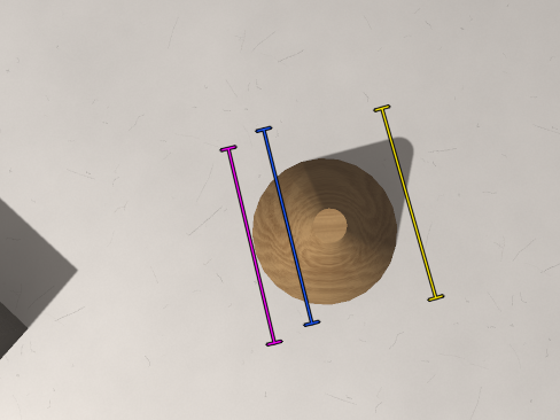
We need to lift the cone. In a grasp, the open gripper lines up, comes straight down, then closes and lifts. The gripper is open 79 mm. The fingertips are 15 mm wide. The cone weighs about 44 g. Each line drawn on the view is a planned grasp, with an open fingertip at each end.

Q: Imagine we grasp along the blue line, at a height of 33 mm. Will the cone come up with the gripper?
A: No.
